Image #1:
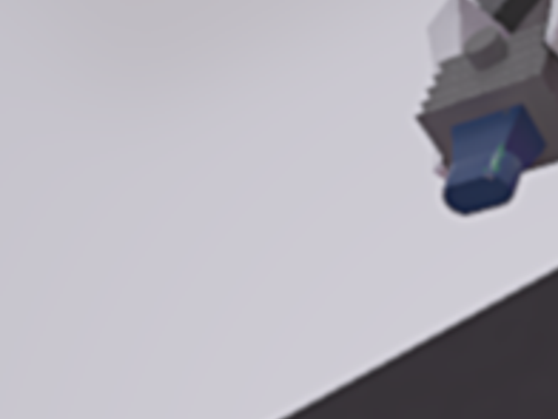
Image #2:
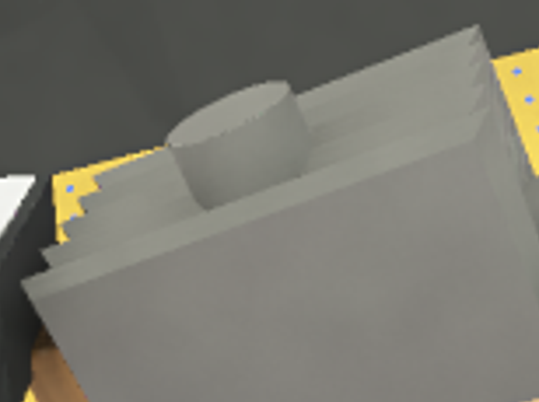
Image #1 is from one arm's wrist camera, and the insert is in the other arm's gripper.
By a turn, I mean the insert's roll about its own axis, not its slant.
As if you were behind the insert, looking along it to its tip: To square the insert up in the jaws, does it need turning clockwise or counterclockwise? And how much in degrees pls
Clockwise, 23°

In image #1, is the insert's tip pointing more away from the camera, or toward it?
Toward

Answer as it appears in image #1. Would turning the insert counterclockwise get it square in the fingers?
Yes
